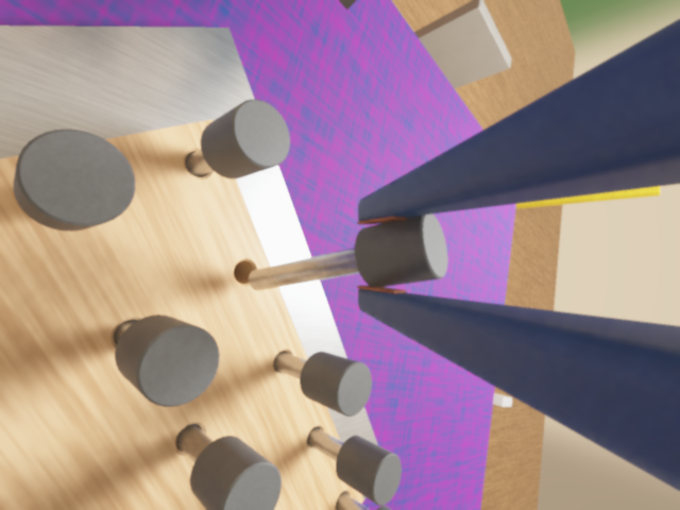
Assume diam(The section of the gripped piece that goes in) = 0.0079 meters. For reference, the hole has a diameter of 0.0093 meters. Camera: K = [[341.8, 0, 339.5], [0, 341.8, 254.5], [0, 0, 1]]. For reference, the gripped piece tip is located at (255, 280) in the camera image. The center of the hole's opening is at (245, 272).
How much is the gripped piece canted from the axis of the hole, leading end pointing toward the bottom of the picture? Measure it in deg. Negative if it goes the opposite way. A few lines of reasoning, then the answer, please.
Leading end at (255, 280)
50 mm back along its center line: (371, 257)
If it were straight, that would be at (353, 290)
The difference has a component of 34.6 px toward the top of the picture
At about 3.58 px/mm, that's 34.6 / 3.58 = 9.7 mm
Its rear end leans asin(9.7 / 50) = 11° that way, so its leading end points toward the bottom of the picture
=> +11
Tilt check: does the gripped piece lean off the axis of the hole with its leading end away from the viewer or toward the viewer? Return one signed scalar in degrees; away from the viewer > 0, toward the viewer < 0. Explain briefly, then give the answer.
Leading end at (255, 280)
50 mm back along its center line: (371, 257)
If it were straight, that would be at (353, 290)
The difference has a component of 19.2 px away from the viewer
At about 2.38 px/mm, that's 19.2 / 2.38 = 8.1 mm
Its rear end leans asin(8.1 / 50) = 9° that way, so its leading end points toward the viewer
=> -9
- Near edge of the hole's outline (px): (234, 271)
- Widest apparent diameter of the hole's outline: 24 px
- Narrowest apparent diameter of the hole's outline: 21 px
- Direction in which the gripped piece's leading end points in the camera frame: [-0.81, 0.17, 0.56]
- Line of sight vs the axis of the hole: 29 deg
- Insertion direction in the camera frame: [-0.70, 0.00, 0.71]
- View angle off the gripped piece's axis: 42 deg
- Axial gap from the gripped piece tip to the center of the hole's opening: 7.8 mm
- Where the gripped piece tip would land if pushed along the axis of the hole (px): (244, 279)
